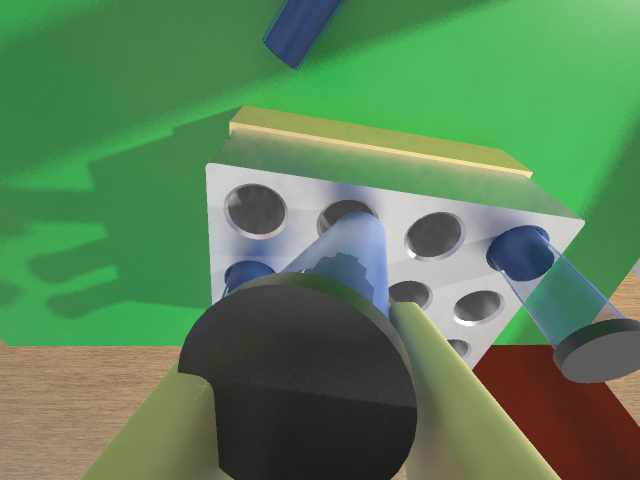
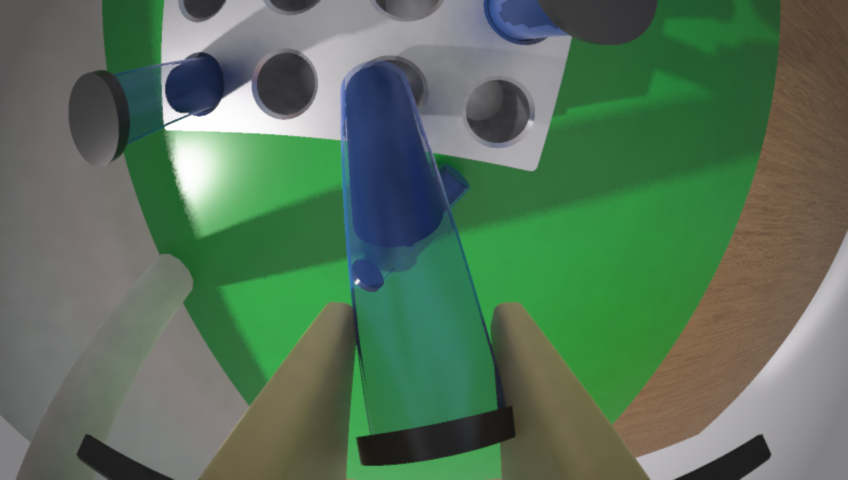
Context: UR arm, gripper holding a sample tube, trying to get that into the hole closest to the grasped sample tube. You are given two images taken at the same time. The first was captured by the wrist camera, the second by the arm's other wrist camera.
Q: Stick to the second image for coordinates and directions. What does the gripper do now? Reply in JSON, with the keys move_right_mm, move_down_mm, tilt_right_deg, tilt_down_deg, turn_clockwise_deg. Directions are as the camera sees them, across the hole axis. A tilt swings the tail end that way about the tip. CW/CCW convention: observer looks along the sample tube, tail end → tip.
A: {"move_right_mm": 5.3, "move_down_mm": 2.7, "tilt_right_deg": -11, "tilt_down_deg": -24, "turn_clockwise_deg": 0}
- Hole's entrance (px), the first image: (347, 226)
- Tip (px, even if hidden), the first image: (358, 238)
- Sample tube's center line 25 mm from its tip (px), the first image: (354, 248)
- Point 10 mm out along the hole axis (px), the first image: (349, 236)
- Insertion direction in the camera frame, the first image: [0.00, -0.58, 0.82]
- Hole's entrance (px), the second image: (389, 93)
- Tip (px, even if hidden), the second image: (374, 89)
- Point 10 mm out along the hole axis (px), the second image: (386, 95)
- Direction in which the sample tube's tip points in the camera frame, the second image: [-0.19, -0.82, 0.54]
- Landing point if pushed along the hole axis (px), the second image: (377, 87)
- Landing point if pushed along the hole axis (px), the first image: (357, 230)
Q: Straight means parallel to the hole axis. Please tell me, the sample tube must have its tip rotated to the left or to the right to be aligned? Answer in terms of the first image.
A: To the left.
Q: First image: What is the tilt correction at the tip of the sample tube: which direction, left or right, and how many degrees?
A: Left, 6.6°
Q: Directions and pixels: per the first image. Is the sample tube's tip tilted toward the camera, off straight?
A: No.
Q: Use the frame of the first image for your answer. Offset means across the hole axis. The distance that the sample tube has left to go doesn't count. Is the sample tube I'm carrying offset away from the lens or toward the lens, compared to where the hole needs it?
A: It's offset away from the lens.
